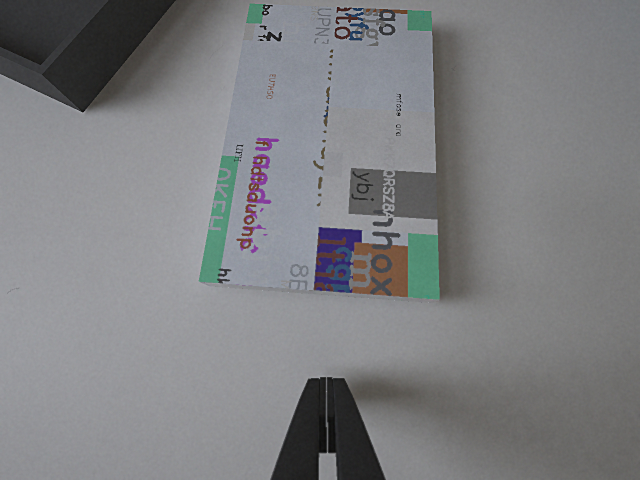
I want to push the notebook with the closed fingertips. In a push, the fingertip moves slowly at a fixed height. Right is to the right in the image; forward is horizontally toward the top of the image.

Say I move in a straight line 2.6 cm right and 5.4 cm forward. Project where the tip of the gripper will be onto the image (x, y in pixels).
(385, 257)

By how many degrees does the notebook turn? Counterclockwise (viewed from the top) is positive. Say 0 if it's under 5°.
9
